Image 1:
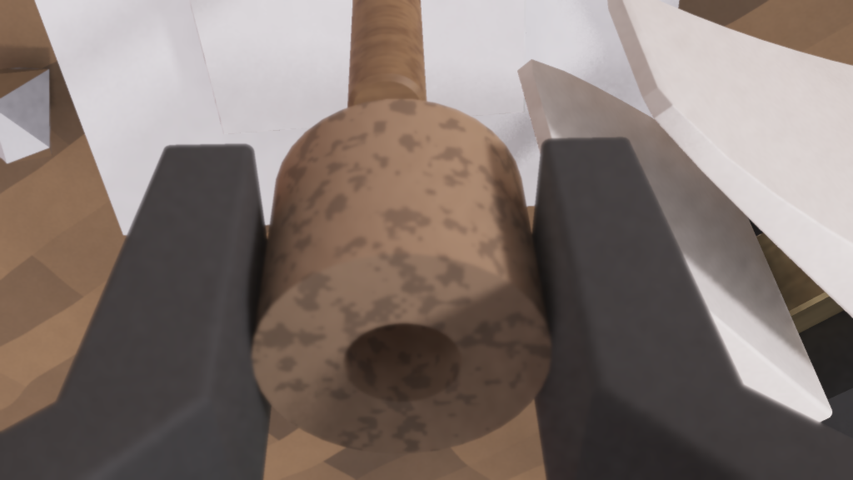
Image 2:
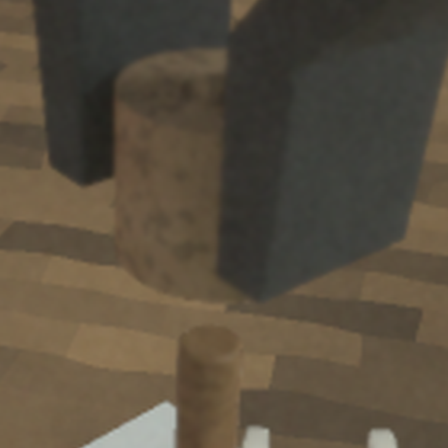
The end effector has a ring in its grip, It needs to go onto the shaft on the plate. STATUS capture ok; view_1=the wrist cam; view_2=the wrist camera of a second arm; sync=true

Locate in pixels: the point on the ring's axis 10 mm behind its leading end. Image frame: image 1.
(401, 286)

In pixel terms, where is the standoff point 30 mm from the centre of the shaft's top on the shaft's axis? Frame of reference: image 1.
(388, 362)

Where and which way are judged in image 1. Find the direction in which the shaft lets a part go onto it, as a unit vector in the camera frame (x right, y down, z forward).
[-0.03, -0.67, 0.74]

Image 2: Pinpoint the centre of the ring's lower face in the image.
(214, 251)

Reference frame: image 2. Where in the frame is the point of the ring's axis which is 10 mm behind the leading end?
(219, 163)

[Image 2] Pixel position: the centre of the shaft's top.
(210, 341)

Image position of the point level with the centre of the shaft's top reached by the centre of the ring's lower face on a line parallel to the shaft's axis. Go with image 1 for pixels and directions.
(397, 117)

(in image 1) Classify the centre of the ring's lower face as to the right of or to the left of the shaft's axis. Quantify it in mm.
1 mm right

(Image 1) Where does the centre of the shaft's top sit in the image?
(387, 110)

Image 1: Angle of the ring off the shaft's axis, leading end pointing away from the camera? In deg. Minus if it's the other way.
1

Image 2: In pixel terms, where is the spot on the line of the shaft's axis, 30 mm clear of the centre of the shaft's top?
(221, 83)

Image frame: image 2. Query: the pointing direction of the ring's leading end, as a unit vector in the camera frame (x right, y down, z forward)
[-0.07, 0.79, 0.61]

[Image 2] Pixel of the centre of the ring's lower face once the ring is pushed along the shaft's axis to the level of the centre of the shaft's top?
(210, 347)

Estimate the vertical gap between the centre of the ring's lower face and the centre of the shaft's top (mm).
12

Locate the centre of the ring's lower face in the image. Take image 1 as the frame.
(399, 201)

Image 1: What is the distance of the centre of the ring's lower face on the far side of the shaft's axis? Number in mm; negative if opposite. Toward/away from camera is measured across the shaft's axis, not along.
1

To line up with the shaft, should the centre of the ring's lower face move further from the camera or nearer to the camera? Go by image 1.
nearer

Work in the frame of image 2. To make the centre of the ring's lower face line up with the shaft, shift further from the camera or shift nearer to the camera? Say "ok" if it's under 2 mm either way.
ok

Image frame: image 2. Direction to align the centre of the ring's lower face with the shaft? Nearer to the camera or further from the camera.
further

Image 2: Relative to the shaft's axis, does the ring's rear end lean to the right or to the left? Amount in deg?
1 degree right
